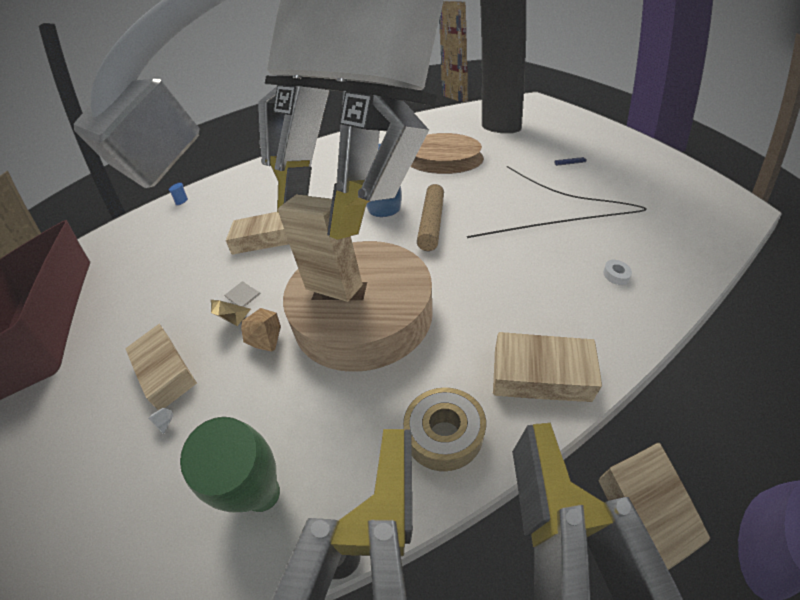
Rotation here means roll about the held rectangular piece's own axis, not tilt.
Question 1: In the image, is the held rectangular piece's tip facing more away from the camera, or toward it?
away
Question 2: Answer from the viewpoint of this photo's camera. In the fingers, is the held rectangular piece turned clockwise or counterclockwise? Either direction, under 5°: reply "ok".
counterclockwise
